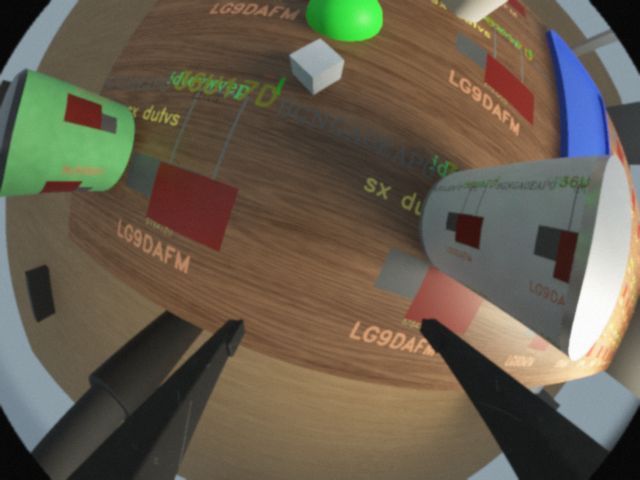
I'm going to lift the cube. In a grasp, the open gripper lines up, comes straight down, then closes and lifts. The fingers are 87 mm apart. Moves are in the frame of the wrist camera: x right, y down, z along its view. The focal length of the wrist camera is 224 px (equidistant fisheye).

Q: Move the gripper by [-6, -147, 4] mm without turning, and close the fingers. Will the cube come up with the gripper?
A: Yes.

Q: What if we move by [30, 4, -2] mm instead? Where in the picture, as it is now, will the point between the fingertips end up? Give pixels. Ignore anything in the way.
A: [397, 335]

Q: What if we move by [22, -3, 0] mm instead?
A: [382, 322]

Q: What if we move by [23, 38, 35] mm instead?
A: [364, 358]

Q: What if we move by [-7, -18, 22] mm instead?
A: [319, 283]
